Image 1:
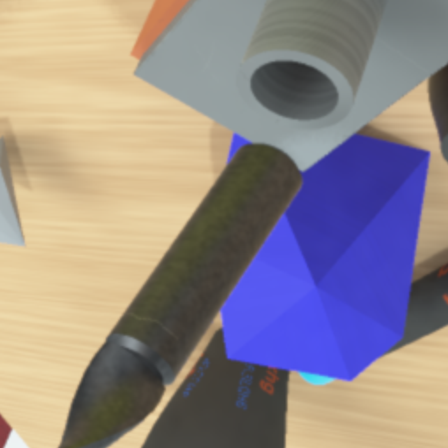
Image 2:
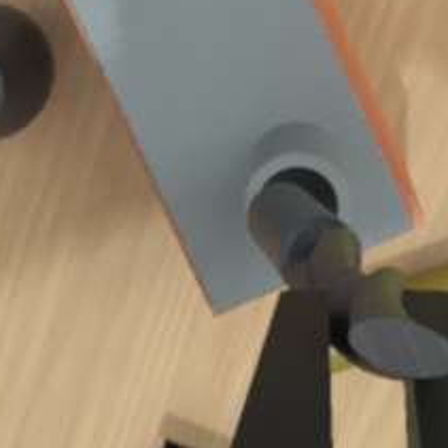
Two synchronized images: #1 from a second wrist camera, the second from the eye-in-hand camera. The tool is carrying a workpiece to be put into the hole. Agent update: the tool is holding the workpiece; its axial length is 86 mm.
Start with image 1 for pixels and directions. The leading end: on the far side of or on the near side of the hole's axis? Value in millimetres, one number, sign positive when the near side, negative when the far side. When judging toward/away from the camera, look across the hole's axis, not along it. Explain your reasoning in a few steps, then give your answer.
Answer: Image 1: leading end at (271, 164), hole at (293, 91)
Image 2: leading end at (280, 216), hole at (297, 206)
Let g be the gap along the axis, d the offset away from image 1's camera, and s the offset to the right in image 1
s ≈ 0.7 mm
In image 1 it looks 10.9 mm out along the axis: 0.77 g + 0.64 d = 10.9
In image 2 it looks 1.5 mm out along the axis: 0.27 g - 0.7 d + 0.66 s = 1.5
Solving: g = 11.7 mm, d = 3.0 mm
Answer: -3.0
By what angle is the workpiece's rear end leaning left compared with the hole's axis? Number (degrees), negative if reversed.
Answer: 11
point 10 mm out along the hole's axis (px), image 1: (274, 142)
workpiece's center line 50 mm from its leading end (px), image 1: (90, 432)
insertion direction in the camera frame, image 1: [0.40, -0.80, 0.44]
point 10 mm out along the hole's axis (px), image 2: (297, 224)
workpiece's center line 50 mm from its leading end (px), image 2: (336, 276)
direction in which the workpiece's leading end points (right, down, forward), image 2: [-0.13, 0.06, 0.99]
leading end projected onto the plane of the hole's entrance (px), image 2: (281, 196)
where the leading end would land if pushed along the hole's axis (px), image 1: (293, 104)
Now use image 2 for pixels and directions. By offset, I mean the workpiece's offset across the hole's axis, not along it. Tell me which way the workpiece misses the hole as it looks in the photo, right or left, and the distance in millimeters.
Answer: Left, 2.6 millimeters
